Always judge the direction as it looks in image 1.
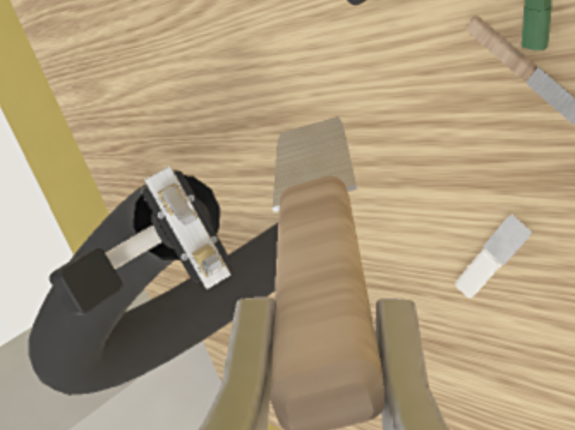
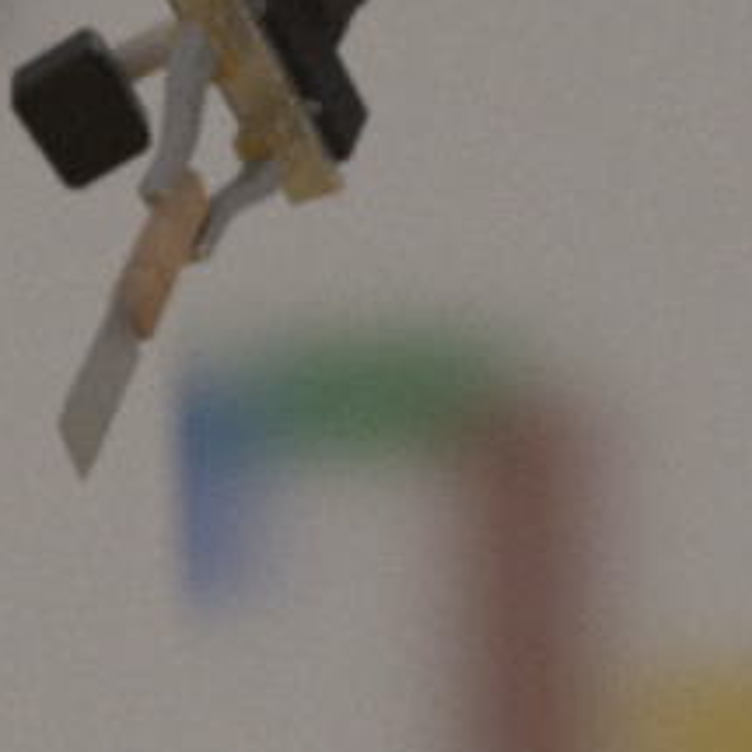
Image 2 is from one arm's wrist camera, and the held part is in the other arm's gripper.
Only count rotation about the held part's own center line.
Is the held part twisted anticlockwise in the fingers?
yes
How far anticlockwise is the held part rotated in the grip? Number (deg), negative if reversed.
15.8
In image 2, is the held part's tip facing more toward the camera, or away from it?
toward
